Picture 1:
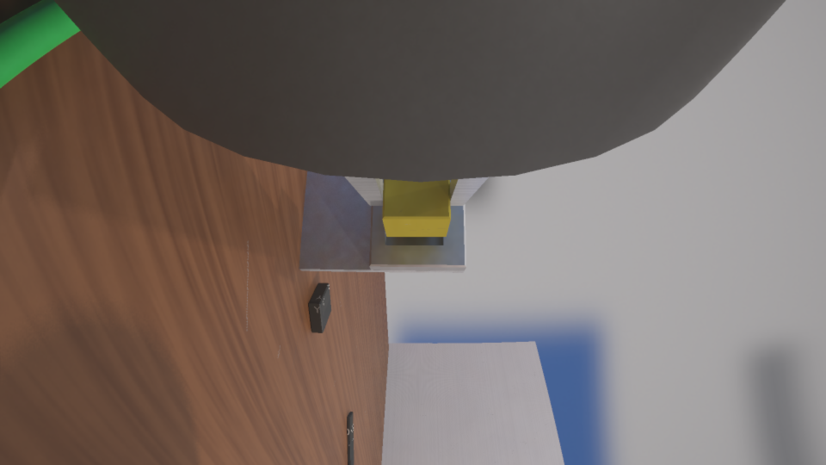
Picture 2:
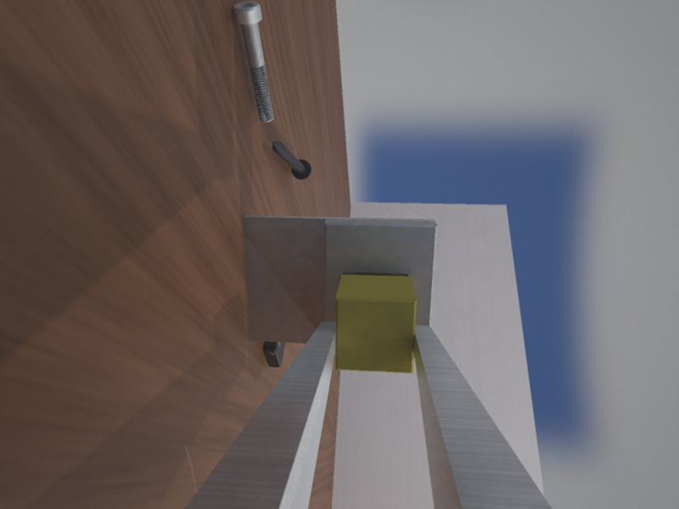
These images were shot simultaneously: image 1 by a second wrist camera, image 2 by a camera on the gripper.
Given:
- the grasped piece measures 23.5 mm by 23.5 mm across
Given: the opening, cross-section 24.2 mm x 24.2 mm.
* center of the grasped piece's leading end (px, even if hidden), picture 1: (416, 209)
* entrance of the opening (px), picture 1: (414, 217)
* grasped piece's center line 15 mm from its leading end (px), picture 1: (416, 196)
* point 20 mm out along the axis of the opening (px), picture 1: (414, 200)
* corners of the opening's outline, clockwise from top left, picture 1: (386, 190), (443, 190), (443, 245), (384, 245)
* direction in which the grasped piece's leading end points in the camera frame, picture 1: [0.00, 0.26, 0.96]
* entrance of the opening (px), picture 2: (373, 304)
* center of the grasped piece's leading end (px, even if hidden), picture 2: (375, 307)
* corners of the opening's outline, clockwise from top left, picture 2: (341, 271), (408, 273), (405, 336), (340, 333)
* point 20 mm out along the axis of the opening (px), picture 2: (372, 326)
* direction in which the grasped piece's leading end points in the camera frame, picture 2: [0.09, -0.24, 0.97]
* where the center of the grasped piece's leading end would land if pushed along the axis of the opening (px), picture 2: (375, 300)
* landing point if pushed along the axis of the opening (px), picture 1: (416, 214)
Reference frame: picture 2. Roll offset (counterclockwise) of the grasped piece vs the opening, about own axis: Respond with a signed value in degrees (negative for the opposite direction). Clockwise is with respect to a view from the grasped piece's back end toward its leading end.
0
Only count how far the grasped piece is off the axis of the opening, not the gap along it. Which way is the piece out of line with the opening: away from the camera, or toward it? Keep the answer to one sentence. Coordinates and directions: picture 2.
It is out of line toward the camera.
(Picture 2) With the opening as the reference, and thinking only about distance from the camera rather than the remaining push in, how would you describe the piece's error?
Closer to the camera than the target
